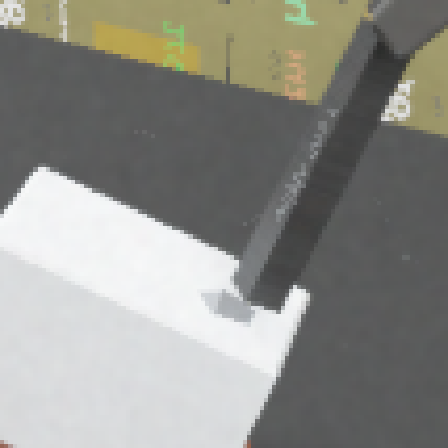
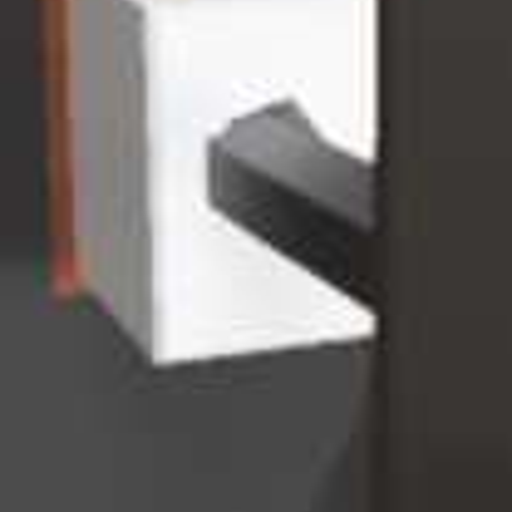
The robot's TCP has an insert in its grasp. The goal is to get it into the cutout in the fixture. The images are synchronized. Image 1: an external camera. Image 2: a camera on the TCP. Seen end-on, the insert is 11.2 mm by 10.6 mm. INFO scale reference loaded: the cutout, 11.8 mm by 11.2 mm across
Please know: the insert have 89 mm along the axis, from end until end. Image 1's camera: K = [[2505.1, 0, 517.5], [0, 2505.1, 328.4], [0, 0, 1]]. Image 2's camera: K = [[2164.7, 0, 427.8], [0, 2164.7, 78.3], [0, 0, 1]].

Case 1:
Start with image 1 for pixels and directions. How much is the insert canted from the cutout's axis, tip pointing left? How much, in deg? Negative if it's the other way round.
1

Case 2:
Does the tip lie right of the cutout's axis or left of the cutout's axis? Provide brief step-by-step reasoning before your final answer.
Tip at [260, 293], cutout at [228, 306]
Gap along the axis ≈ 4.9 mm
Pushed straight in, it lands at [249, 316]
Its miss has a component of 23.4 px right
Scale that way ≈ 5.57 px/mm
Offset = 23.4 / 5.57 = 4.2 mm
Answer: Right

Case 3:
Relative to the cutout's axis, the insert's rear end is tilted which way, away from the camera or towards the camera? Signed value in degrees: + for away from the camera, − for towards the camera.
-4
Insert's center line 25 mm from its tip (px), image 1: [317, 182]
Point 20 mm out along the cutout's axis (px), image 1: [272, 214]
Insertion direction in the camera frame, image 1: [-0.43, 0.82, 0.38]
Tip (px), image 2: [250, 168]
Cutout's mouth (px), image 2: [275, 151]
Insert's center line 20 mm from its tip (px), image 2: [314, 203]
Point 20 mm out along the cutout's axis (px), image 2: [342, 197]
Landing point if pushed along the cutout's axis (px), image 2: [235, 157]

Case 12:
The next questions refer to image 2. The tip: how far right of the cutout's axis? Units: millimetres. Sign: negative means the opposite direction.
-4.2

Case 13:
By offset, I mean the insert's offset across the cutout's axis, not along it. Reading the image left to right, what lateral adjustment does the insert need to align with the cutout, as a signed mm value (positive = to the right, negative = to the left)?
+4.2 mm
